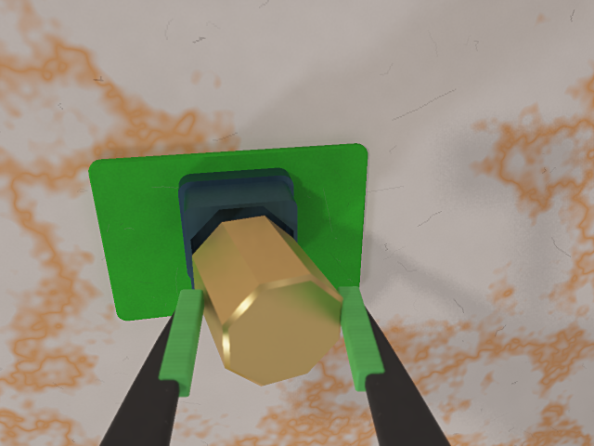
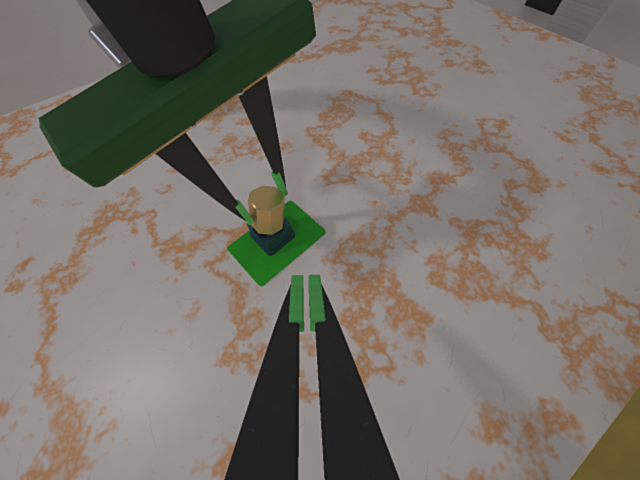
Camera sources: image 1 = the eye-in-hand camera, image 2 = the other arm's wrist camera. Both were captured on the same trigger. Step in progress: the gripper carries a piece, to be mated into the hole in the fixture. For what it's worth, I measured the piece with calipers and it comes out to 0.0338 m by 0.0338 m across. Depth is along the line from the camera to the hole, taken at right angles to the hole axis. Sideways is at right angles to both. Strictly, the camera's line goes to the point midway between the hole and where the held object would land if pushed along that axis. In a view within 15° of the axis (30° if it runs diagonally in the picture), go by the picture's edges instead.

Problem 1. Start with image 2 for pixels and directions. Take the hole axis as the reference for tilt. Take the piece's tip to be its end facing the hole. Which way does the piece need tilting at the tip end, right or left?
Right
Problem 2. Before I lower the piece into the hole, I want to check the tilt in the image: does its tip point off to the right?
No
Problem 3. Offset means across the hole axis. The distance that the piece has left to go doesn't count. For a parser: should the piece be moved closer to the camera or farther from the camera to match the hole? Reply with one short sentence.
It should be moved farther from the camera.
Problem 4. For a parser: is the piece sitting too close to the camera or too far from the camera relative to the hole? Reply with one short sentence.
It is too close to the camera.
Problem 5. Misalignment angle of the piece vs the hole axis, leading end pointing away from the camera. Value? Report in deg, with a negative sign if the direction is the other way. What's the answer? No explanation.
-4
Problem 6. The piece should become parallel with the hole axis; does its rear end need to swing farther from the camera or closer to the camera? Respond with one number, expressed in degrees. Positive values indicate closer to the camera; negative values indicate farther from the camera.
4
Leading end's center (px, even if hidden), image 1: (243, 263)
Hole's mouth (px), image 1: (243, 253)
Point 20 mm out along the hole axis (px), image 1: (250, 286)
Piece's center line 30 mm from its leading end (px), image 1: (274, 315)
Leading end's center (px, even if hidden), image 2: (267, 222)
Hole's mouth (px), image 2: (268, 224)
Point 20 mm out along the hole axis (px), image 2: (264, 214)
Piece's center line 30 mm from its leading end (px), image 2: (266, 203)
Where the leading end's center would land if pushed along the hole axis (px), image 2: (268, 225)
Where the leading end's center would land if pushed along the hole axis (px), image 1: (242, 255)
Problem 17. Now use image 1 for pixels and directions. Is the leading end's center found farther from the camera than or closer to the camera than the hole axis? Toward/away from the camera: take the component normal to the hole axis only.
Farther
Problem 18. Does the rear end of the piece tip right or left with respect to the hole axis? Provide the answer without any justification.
Right
